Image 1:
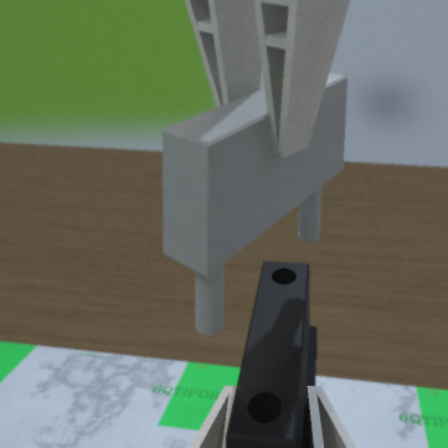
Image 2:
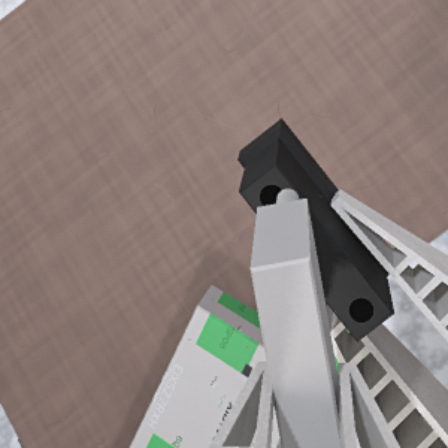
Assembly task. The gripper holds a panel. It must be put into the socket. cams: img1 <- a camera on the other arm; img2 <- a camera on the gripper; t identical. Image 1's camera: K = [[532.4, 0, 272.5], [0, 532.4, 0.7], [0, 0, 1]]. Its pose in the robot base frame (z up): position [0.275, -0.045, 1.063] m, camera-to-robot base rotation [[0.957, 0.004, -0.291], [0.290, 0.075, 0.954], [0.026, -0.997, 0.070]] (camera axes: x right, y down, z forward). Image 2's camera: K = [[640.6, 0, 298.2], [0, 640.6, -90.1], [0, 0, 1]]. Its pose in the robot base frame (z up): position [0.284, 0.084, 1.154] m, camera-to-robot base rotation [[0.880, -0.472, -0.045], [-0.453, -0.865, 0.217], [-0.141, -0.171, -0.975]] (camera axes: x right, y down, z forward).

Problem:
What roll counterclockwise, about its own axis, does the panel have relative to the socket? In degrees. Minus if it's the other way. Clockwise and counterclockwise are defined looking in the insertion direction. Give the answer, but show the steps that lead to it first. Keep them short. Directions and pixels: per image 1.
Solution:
Across its leading end, its midline runs from (256, 272) to (274, 282)
Matched to the socket, that would run from (253, 276) to (276, 278)
So it's rolled about 28° clockwise
Answer: -28
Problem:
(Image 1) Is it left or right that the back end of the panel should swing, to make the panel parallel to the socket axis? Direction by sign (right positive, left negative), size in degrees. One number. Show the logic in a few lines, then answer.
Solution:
Leading end at (265, 277)
20 mm back along its center line: (267, 173)
If it were straight, that would be at (263, 173)
The difference has a component of 4.5 px right
At about 5.72 px/mm, that's 4.5 / 5.72 = 0.8 mm
Its back end leans asin(0.8 / 20) = 2° that way, so its leading end points left
Answer: -2
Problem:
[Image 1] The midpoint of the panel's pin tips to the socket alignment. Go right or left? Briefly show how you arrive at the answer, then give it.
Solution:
Leading end at (265, 277), socket at (275, 331)
Gap along the axis ≈ 8.7 mm
Pushed straight in, it lands at (266, 320)
Its miss has a component of 9.4 px left
Scale that way ≈ 5.54 px/mm
Offset = 9.4 / 5.54 = 1.7 mm
Answer: right
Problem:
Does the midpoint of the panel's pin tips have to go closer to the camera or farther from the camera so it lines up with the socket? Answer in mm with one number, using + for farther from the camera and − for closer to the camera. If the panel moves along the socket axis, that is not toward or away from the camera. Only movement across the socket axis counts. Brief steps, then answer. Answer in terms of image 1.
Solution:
Image 1: leading end at (265, 277), socket at (275, 331)
Image 2: leading end at (301, 274), socket at (316, 253)
Let g be the gap along the axis, d the offset away from image 1's camera, and s the offset to the right in image 1
s ≈ -1.7 mm
In image 1 it looks 8.3 mm out along the axis: 0.76 g + 0.65 d + 0.01 s = 8.3
In image 2 it looks 3.6 mm out along the axis: 0.48 g - 0.62 d - 0.62 s = 3.6
Solving: g = 8.7 mm, d = 2.6 mm
Answer: -2.6
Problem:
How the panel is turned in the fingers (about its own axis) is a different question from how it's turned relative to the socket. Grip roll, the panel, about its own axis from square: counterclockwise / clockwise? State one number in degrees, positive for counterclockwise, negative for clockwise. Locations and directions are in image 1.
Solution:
11
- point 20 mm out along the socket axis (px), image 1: (273, 227)
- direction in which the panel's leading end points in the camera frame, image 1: [-0.02, 0.99, 0.15]
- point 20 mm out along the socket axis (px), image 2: (317, 315)
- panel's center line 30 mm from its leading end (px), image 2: (304, 387)
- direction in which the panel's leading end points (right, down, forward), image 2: [-0.01, 0.01, 1.00]
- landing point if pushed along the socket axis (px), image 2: (301, 250)
